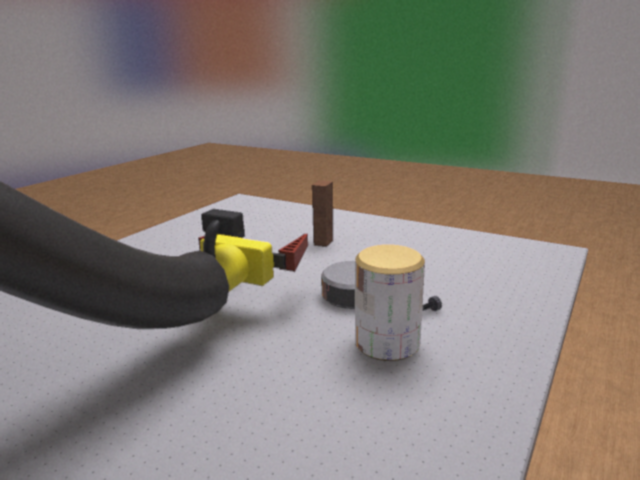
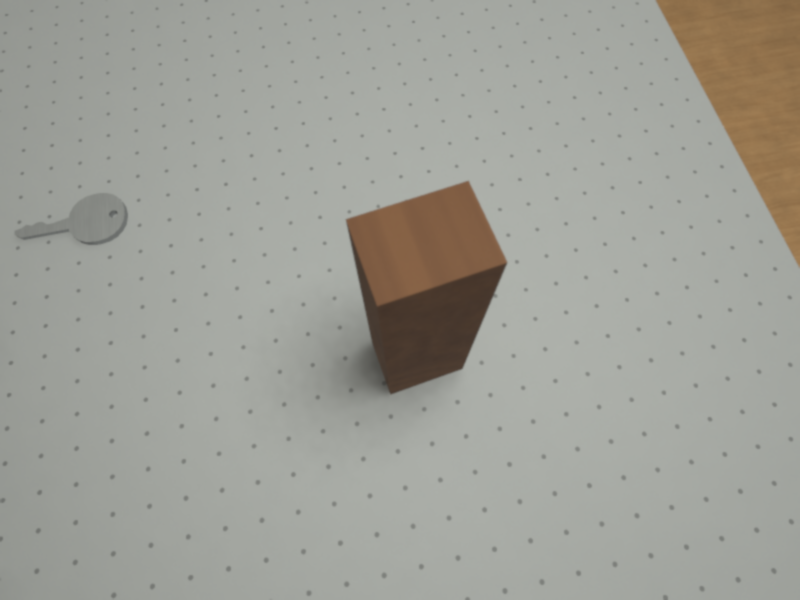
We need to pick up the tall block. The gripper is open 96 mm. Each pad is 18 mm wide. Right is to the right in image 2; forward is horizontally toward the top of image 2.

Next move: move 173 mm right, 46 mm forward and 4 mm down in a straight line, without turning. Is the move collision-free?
Yes.
